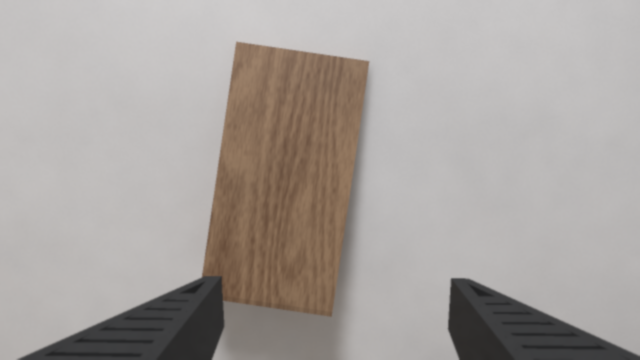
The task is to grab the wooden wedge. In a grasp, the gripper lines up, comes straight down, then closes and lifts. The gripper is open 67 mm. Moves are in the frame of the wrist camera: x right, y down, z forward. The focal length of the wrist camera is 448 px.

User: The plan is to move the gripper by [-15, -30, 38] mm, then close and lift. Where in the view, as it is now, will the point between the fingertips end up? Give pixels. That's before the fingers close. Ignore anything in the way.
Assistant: [292, 197]

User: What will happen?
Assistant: It's held firmly, and lifts cleanly.

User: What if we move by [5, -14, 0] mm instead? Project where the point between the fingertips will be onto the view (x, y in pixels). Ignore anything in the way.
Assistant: [353, 254]

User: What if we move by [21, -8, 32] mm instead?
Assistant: [389, 258]

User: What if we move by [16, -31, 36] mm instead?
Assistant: [373, 193]
